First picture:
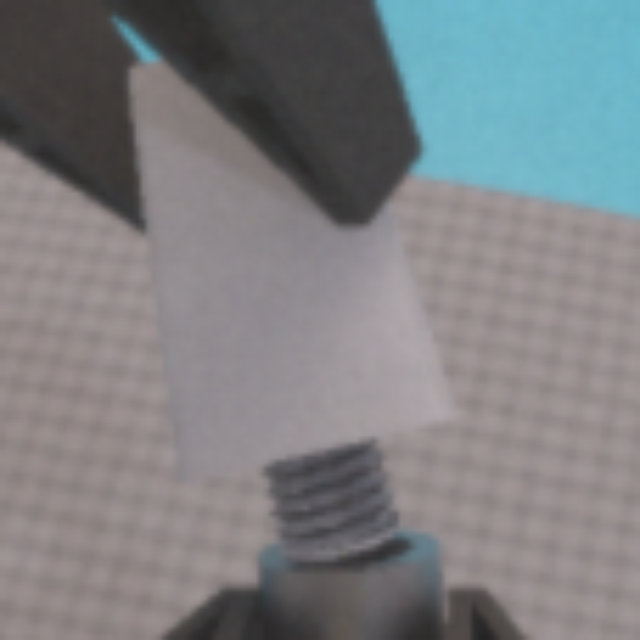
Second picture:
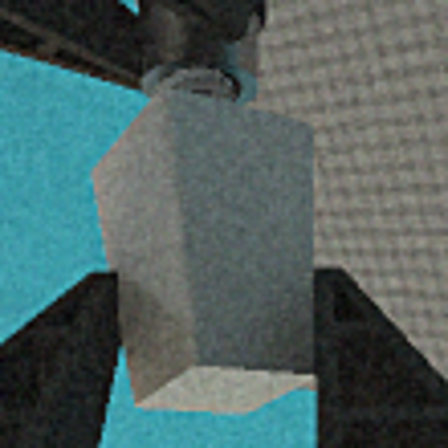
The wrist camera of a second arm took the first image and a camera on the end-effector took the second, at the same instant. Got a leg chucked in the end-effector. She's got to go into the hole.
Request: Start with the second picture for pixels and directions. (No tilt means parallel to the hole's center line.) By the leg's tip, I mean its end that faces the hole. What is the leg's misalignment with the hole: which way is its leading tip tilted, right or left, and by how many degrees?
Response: Left, 6 degrees
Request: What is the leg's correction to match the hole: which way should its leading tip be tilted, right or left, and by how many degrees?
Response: Right, 6 degrees
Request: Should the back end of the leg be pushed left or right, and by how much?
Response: Left, 6°
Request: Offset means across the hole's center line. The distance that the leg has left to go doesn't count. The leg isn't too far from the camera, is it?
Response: No, it isn't.
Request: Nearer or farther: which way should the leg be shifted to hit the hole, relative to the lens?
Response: Farther
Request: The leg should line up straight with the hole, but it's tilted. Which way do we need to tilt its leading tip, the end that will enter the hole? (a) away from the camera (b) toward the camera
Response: b
